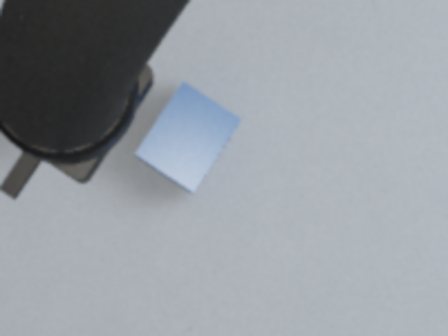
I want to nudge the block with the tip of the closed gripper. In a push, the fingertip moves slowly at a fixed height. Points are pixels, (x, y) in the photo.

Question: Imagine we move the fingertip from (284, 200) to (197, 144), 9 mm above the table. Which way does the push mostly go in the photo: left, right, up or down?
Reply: left

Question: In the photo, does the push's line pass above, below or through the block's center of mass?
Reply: Through it

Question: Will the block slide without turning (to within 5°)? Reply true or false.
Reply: true
